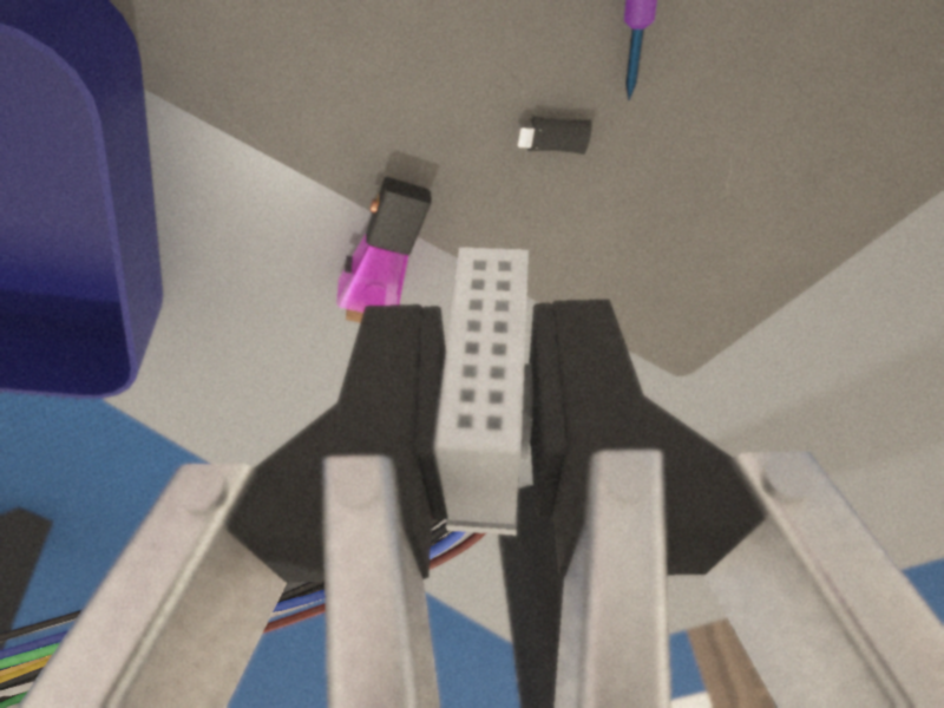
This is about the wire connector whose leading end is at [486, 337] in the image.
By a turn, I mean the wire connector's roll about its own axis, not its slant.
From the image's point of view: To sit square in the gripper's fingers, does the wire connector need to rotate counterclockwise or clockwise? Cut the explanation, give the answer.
counterclockwise

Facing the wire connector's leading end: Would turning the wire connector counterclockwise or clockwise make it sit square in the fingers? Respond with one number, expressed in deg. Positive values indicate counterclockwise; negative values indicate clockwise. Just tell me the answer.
5.0
